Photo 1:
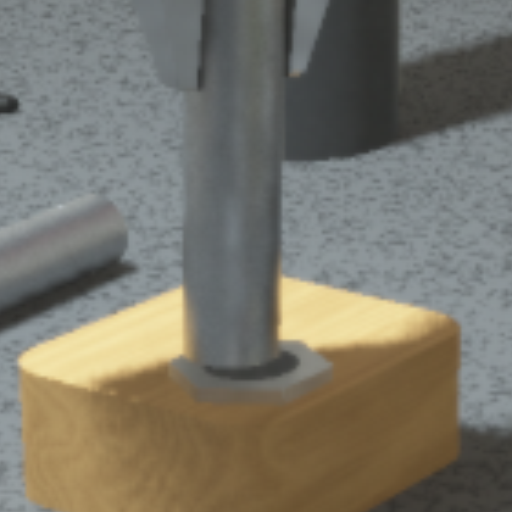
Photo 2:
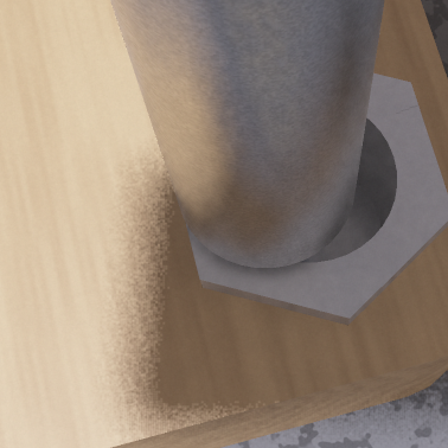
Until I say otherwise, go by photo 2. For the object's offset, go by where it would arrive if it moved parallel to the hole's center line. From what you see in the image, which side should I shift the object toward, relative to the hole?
The right

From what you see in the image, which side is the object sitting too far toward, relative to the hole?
The left

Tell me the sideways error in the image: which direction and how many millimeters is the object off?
Left, 5 mm

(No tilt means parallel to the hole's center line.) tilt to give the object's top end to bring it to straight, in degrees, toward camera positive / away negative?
+2°

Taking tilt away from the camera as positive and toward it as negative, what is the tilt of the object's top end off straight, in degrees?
+2°

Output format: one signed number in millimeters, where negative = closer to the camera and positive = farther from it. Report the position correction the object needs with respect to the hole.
1

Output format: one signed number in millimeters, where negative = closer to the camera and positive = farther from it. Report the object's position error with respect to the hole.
-1

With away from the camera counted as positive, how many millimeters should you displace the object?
1 mm
